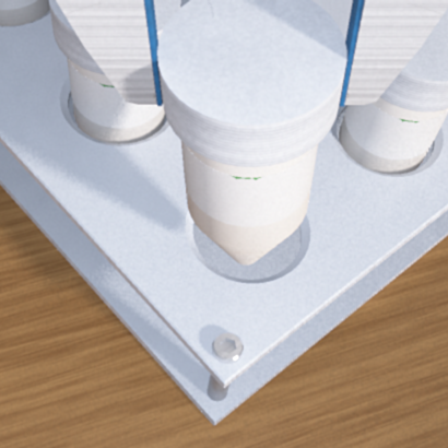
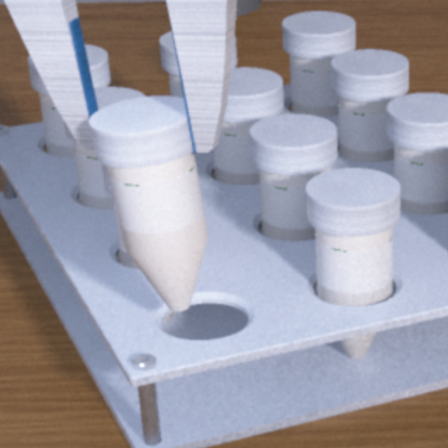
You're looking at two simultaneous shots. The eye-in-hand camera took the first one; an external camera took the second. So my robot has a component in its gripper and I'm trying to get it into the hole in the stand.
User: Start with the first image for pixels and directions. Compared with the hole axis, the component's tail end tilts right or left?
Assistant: Left
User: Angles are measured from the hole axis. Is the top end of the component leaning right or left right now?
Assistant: Left
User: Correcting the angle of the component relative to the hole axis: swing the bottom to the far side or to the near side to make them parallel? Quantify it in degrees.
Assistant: Near side, 1°
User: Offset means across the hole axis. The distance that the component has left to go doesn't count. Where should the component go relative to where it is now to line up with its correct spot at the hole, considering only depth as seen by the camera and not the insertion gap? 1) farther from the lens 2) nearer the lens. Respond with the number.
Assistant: 1
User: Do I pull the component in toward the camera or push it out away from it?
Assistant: Push it out away from the camera, 12.4 mm.
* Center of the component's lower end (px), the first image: [245, 253]
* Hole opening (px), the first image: [248, 228]
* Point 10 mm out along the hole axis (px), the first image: [253, 203]
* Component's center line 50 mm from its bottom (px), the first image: [250, 87]
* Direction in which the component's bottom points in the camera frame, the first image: [0.00, 0.44, 0.90]
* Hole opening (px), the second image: [204, 315]
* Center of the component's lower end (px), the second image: [179, 307]
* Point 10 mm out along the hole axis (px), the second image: [202, 285]
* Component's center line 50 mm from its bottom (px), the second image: [147, 140]
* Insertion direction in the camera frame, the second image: [-0.02, 0.84, 0.54]
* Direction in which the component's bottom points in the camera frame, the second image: [0.08, 0.85, 0.51]
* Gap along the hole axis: 9.0 mm
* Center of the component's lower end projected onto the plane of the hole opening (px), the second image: [182, 334]
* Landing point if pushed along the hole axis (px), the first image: [241, 273]
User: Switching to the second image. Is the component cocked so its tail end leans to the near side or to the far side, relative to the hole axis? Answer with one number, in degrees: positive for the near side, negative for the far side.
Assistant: -2
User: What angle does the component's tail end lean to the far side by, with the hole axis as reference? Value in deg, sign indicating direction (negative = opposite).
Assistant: 2
